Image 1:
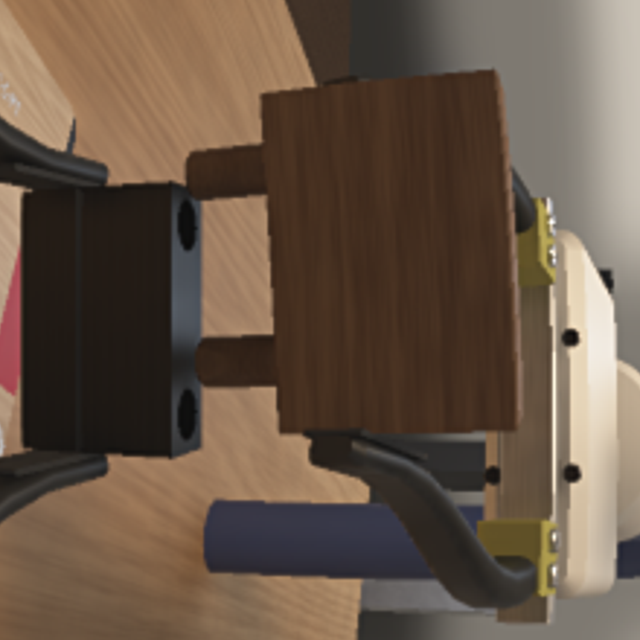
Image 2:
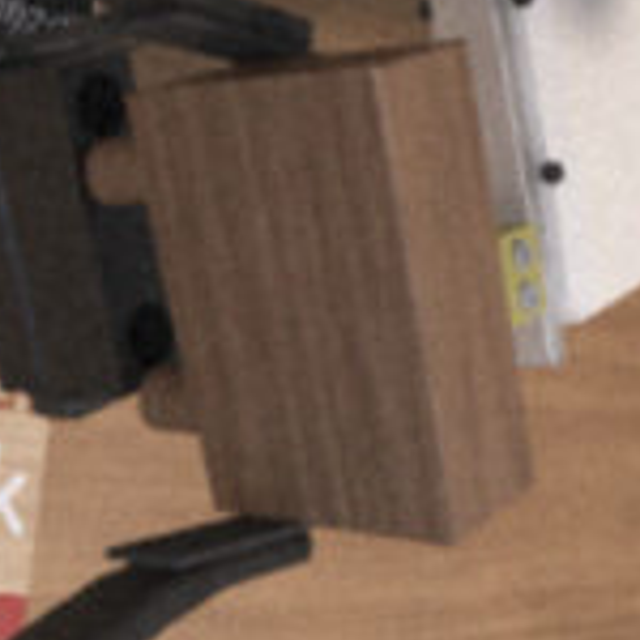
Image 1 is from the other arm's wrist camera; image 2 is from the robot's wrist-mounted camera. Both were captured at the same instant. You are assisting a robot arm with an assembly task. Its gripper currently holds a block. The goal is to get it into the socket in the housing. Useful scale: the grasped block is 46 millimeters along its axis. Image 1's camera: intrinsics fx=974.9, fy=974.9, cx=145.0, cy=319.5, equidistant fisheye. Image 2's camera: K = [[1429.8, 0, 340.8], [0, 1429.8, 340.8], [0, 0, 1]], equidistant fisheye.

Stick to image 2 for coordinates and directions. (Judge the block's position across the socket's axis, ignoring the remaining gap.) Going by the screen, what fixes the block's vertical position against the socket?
Bring it higher

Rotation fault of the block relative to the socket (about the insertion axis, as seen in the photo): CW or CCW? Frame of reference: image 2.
CCW

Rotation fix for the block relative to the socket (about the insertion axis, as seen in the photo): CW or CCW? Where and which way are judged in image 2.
CW

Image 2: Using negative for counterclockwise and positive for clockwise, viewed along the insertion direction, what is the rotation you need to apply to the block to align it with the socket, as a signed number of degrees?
+2.3°

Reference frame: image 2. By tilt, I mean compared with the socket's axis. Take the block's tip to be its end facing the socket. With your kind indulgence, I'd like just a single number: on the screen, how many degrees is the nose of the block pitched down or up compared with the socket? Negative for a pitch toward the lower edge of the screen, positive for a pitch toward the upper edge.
+2.2°

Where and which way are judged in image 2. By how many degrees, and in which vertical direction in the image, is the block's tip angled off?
2.2° up

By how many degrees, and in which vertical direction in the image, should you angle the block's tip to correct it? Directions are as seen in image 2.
2.2° down

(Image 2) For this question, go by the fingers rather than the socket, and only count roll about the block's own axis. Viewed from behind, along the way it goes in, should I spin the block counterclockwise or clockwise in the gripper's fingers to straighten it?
clockwise

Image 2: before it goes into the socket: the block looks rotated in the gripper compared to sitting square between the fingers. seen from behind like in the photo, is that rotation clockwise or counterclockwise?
counterclockwise
